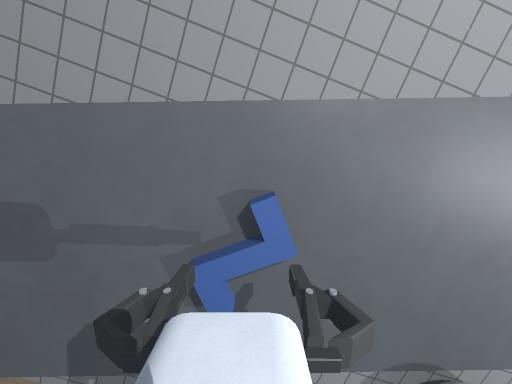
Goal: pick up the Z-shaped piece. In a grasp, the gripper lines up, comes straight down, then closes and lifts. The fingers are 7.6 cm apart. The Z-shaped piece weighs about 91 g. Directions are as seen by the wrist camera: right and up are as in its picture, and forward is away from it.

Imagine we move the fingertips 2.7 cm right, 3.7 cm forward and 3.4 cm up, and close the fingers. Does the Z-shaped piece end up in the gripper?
Yes.

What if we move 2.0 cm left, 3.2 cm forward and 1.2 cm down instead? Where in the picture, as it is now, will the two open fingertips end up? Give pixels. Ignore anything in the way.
[184, 270] and [263, 270]
